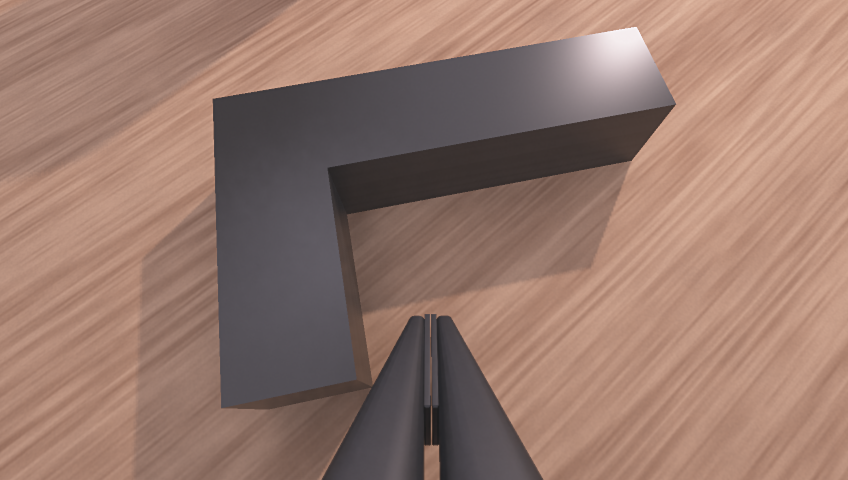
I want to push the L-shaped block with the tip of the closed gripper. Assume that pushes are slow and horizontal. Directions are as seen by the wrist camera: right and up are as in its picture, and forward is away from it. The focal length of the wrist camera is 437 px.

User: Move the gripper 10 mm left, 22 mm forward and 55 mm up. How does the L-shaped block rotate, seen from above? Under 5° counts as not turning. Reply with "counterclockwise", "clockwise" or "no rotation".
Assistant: no rotation

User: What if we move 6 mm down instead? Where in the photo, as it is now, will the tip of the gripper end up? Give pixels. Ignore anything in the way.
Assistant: [430, 358]

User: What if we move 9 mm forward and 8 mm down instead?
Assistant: [430, 357]
